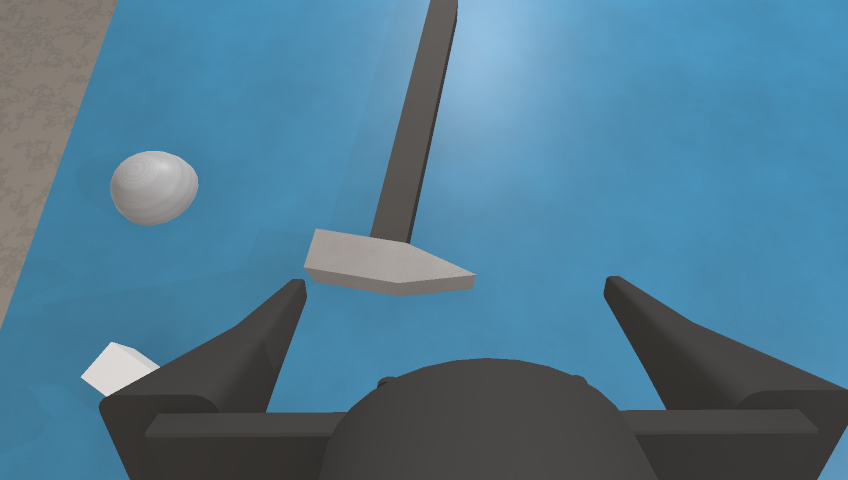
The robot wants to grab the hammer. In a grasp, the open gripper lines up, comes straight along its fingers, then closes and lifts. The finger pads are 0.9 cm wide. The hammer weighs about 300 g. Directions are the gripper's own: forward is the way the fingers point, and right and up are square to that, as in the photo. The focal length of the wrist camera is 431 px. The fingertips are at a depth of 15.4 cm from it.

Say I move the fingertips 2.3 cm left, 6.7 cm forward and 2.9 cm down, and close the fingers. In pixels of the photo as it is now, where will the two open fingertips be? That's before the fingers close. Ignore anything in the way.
(300, 269) and (503, 267)

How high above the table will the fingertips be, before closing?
1.2 cm

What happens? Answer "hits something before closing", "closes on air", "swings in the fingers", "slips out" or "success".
success

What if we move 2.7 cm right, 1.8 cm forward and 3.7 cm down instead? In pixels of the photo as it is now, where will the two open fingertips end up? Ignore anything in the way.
(389, 340) and (637, 338)

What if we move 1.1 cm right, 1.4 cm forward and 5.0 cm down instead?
(354, 369) and (600, 367)

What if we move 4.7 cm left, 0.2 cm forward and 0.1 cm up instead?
(175, 284) and (471, 281)

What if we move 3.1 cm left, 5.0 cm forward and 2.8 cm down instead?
(275, 284) and (493, 282)

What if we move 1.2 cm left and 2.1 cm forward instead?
(288, 261) and (554, 259)

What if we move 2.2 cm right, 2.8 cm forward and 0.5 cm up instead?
(375, 241) and (635, 239)

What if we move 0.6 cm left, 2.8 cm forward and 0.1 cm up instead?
(307, 251) and (564, 249)
